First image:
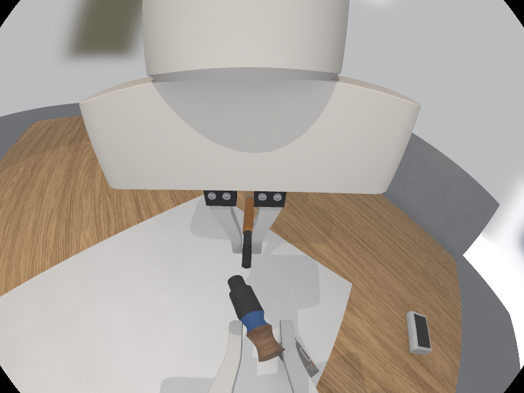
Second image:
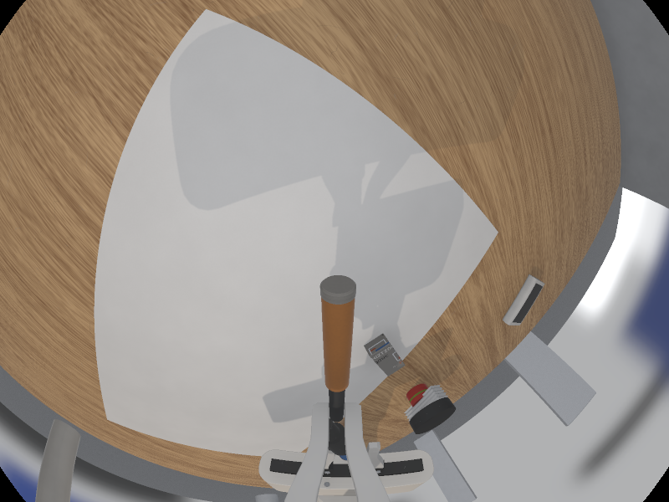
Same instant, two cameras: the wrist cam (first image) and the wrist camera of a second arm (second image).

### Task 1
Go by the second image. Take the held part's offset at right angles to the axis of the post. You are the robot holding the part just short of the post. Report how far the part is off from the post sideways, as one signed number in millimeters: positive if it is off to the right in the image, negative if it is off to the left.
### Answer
-7 mm

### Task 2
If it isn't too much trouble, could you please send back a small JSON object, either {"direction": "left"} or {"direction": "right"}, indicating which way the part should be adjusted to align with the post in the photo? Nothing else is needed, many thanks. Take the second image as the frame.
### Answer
{"direction": "right"}

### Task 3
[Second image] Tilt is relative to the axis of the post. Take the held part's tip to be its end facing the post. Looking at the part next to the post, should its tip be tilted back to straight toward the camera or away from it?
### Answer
Its tip should be tilted back toward the camera.

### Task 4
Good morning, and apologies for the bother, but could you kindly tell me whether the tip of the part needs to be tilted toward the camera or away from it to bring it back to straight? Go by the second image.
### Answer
Toward

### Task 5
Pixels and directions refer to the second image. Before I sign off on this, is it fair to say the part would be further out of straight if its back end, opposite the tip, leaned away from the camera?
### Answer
No

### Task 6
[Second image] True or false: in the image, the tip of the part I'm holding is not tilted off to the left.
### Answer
False

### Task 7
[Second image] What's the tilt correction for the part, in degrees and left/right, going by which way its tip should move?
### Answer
23° right
